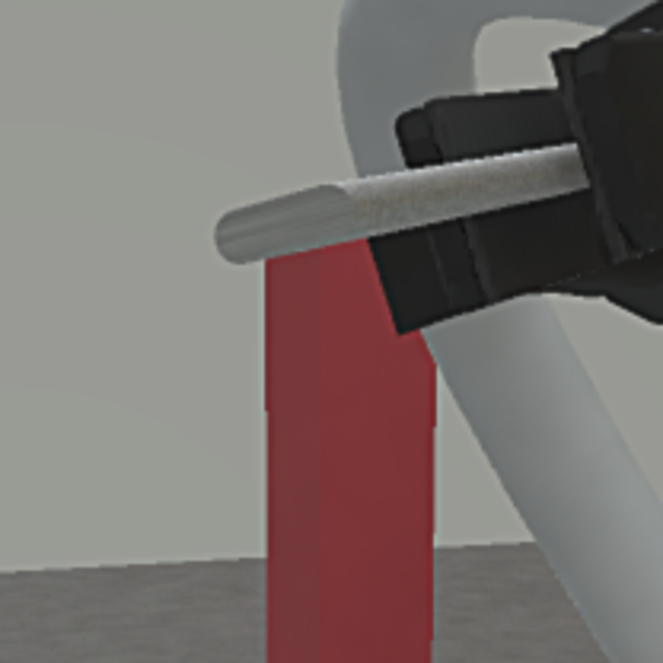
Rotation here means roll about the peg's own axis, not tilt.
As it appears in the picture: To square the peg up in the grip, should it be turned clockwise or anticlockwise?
anticlockwise

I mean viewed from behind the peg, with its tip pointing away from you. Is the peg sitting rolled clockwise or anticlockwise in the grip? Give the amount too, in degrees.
anticlockwise, 5°

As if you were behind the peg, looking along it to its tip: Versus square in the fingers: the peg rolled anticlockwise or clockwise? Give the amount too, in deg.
anticlockwise, 5°
